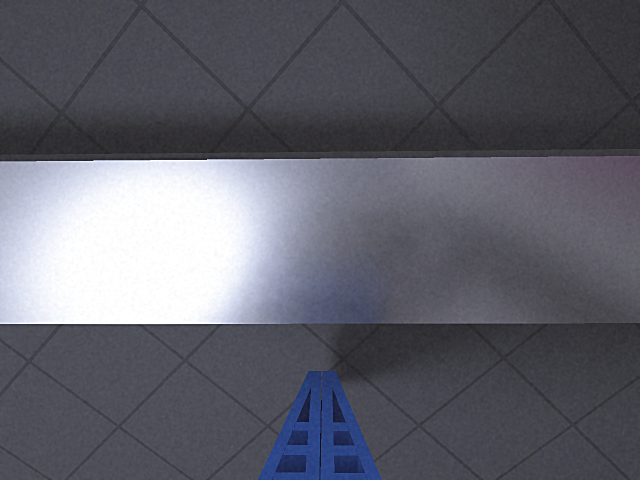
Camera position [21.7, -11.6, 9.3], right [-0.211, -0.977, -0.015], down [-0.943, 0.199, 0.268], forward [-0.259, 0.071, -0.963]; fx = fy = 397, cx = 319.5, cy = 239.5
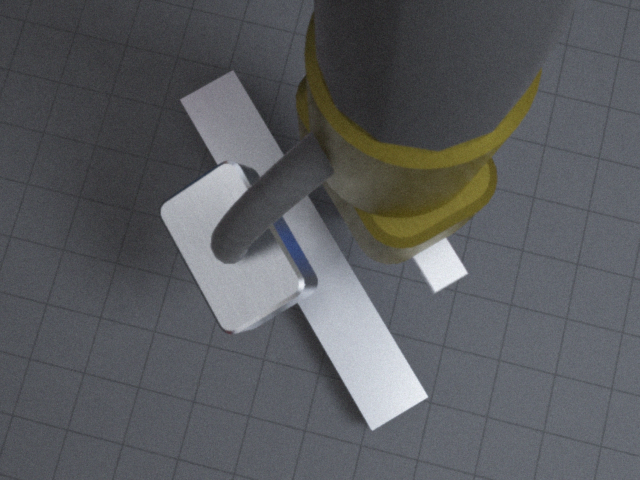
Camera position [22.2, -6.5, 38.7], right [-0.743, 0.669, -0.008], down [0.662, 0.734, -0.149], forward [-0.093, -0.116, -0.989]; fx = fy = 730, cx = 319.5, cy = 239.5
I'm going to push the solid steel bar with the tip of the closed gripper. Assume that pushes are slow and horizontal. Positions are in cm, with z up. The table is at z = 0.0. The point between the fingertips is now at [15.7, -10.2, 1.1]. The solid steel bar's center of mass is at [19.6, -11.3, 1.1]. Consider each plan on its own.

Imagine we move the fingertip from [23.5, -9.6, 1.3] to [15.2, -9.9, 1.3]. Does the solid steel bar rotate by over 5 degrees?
Yes

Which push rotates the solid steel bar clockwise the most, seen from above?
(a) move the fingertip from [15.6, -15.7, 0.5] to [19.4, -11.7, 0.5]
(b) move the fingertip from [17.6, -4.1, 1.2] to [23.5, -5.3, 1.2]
(b)

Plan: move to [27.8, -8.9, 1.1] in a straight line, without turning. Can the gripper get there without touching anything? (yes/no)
no

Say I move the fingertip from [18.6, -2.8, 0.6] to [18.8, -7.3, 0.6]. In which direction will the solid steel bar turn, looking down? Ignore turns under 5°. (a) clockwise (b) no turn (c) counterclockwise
b

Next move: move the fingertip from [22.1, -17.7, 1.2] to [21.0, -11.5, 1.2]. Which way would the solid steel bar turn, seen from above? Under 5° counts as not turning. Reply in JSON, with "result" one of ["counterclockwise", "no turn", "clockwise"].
{"result": "no turn"}

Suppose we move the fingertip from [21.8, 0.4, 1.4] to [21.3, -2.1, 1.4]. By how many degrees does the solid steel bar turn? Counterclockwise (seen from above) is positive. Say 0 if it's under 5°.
0

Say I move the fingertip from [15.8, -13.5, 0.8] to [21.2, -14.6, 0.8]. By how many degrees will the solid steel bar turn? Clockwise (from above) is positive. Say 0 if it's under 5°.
-26

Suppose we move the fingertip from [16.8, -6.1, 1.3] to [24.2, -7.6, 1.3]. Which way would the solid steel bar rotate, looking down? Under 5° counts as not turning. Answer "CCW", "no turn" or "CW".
CW

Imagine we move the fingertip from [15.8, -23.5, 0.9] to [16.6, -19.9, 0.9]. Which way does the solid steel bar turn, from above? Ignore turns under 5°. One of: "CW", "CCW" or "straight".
straight

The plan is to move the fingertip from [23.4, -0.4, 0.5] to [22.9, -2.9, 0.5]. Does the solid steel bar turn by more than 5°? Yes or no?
No
